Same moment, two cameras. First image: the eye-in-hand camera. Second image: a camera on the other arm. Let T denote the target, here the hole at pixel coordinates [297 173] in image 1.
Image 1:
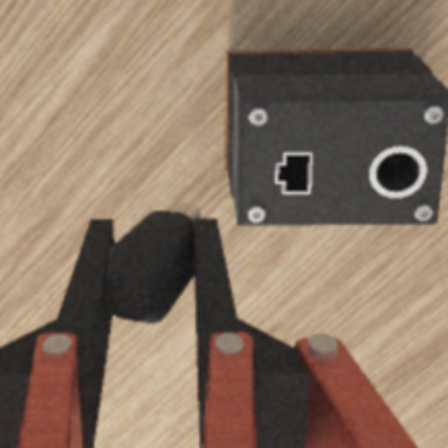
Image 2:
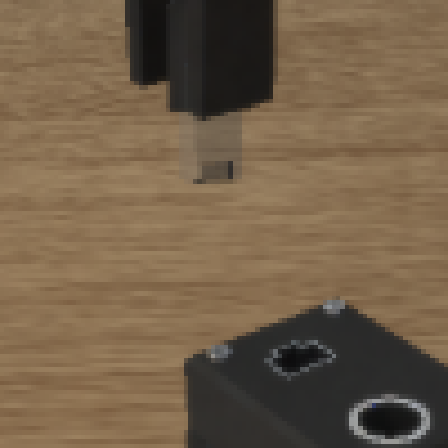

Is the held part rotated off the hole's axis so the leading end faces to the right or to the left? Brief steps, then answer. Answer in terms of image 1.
Leading end at (187, 226)
30 mm back along its center line: (149, 269)
If it were straight, that would be at (189, 300)
The difference has a component of 33.4 px to the left
At about 4.68 px/mm, that's 33.4 / 4.68 = 7.1 mm
Its rear end leans asin(7.1 / 30) = 14° that way, so its leading end points to the right
So: Right
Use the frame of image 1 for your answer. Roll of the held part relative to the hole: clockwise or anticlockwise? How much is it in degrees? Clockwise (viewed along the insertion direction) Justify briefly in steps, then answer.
Across its leading end, its midline runs from (171, 224) to (204, 228)
Matched to the hole, that would run from (171, 224) to (204, 228)
So it's rolled about 0°
So: 0 degrees
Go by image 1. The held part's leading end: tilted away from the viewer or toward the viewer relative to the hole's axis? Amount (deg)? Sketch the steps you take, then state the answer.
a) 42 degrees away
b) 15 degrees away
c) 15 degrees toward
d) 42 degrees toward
Leading end at (187, 226)
30 mm back along its center line: (149, 269)
If it were straight, that would be at (189, 300)
The difference has a component of 31.5 px toward the viewer
At about 4.07 px/mm, that's 31.5 / 4.07 = 7.7 mm
Its rear end leans asin(7.7 / 30) = 15° that way, so its leading end points away from the viewer
So: b
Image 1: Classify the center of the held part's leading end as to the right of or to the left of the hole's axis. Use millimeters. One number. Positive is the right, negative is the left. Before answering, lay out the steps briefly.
Leading end at (187, 226), hole at (297, 173)
Gap along the axis ≈ 29.1 mm
Pushed straight in, it lands at (186, 173)
Its miss has a component of 108.9 px to the left
Scale that way ≈ 3.45 px/mm
Offset = 108.9 / 3.45 = 31.6 mm
So: -31.6
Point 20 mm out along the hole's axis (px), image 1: (309, 208)
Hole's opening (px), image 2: (300, 359)
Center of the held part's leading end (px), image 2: (210, 180)
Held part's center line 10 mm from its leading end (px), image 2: (210, 133)
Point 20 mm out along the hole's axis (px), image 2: (299, 275)
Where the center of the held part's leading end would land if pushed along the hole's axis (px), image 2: (215, 298)
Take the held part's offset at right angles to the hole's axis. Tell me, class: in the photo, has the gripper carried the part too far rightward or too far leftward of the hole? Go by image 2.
It has carried it too far leftward.
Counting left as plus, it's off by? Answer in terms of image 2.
18.0 mm
